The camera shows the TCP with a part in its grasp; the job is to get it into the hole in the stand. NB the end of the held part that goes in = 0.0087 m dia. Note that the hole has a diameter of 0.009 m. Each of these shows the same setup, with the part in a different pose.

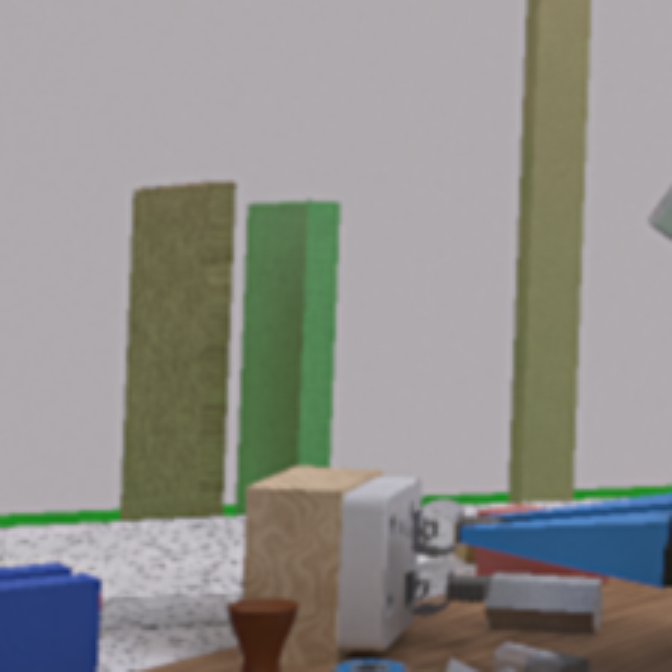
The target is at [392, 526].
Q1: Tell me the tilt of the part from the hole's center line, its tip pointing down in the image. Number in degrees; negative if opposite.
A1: 0

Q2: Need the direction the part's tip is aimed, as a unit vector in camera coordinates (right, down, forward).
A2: [-1.00, -0.03, 0.03]

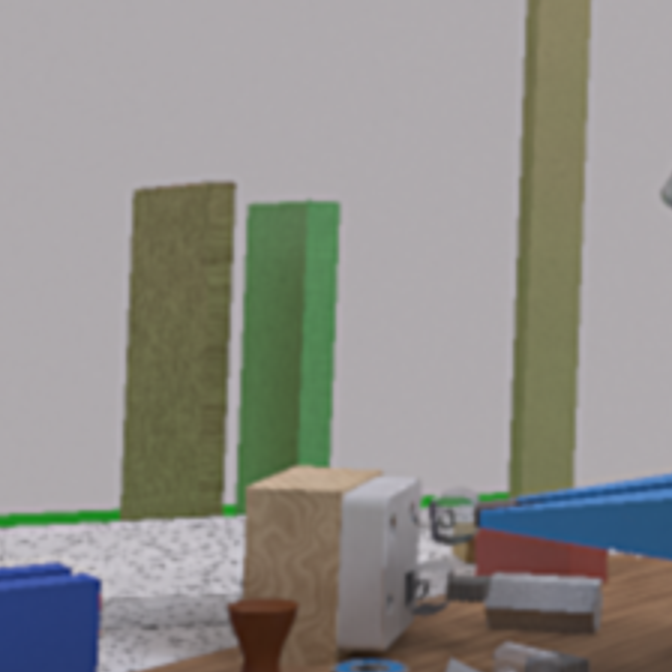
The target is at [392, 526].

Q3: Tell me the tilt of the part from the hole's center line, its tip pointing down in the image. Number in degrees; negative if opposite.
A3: 7

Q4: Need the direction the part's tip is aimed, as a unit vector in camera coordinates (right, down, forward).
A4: [-1.00, 0.07, -0.02]

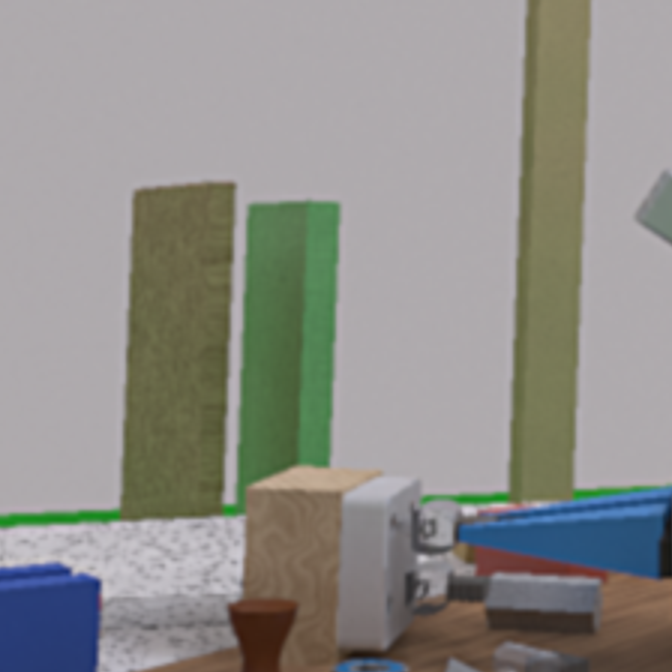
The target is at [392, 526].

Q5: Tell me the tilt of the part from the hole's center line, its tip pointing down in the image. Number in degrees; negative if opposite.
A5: 0

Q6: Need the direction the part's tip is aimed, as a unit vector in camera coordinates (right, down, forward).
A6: [-1.00, -0.03, 0.03]

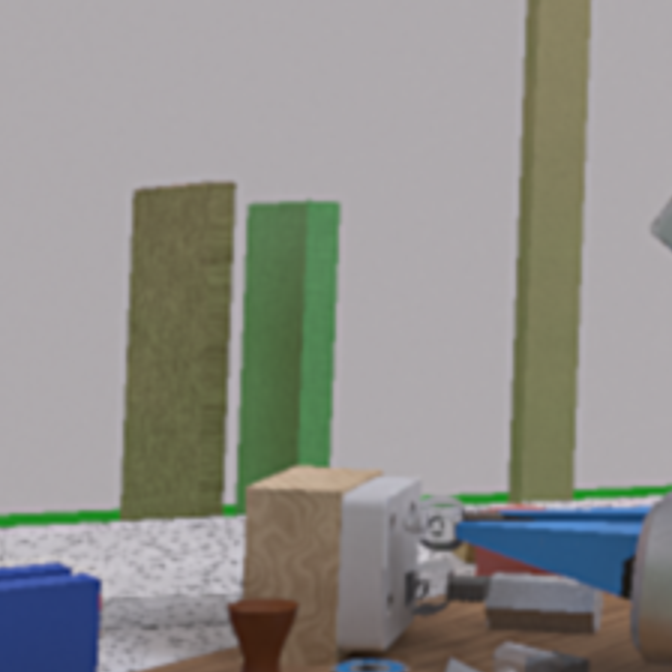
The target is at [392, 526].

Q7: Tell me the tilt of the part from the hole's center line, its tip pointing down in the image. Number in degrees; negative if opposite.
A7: 2

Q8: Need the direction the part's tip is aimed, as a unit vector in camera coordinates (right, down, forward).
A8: [-0.98, -0.05, -0.22]

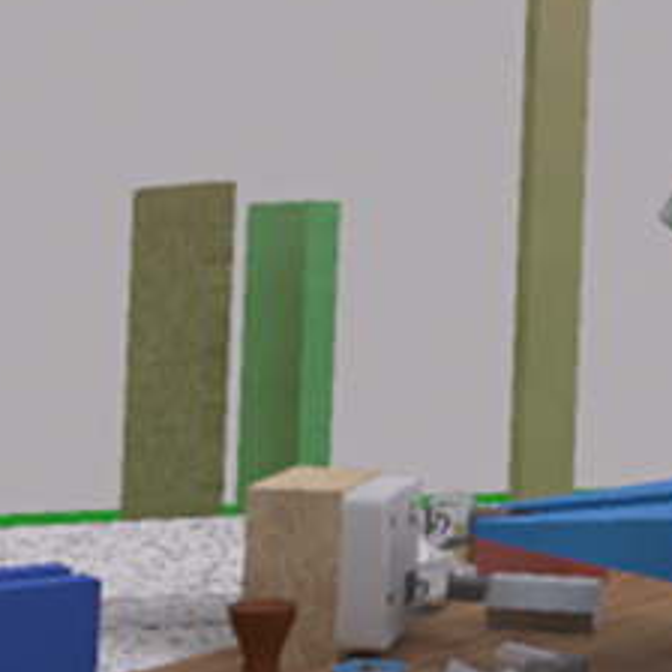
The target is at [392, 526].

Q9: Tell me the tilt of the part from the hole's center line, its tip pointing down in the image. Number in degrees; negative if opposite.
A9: 1

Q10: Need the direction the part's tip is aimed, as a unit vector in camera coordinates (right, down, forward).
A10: [-1.00, -0.03, 0.00]

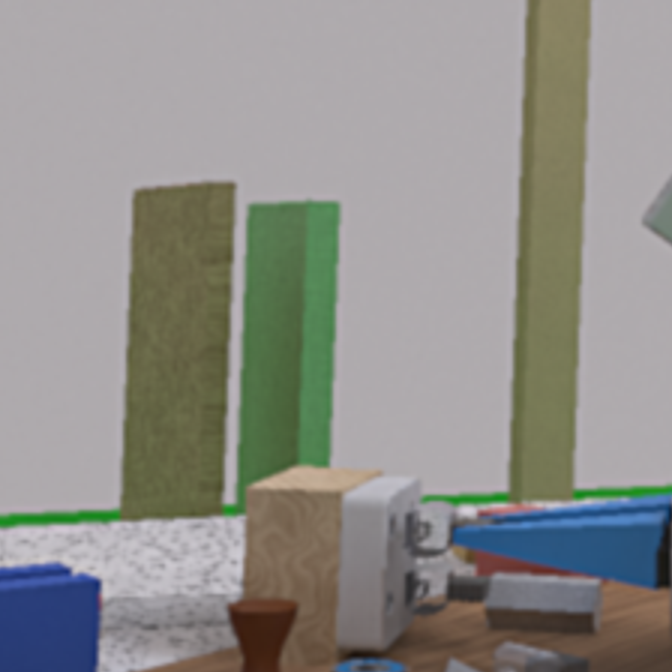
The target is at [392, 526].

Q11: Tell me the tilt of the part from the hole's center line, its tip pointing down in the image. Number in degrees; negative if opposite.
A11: 0

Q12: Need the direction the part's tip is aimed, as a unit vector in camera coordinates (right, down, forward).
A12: [-1.00, -0.03, 0.03]

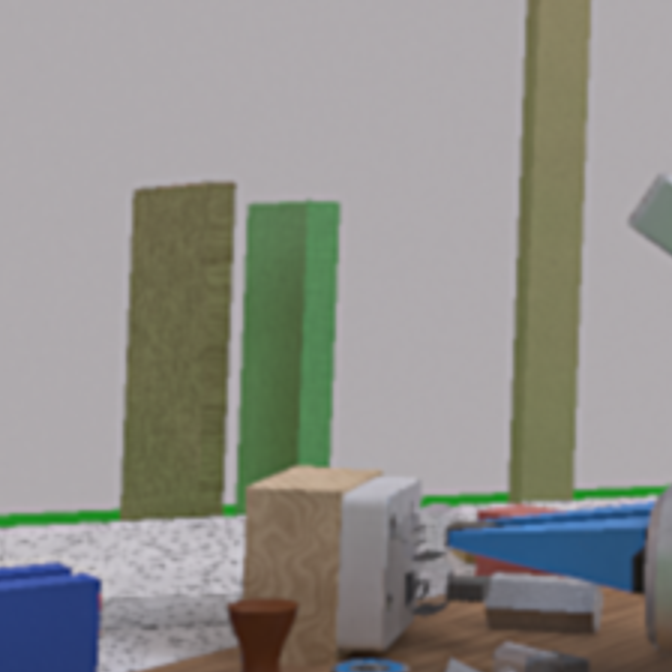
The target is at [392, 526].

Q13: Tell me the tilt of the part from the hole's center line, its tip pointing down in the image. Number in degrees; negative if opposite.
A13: 0

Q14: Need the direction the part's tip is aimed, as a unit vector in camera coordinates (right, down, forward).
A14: [-0.99, -0.02, 0.13]

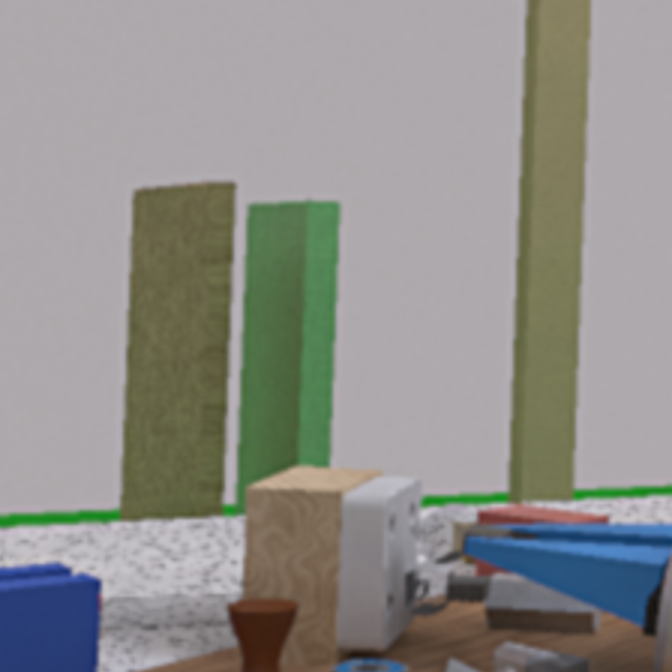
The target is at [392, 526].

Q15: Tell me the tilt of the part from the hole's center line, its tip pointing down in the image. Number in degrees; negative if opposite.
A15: -7

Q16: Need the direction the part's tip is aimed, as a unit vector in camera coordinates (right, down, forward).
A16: [-0.98, -0.14, 0.14]
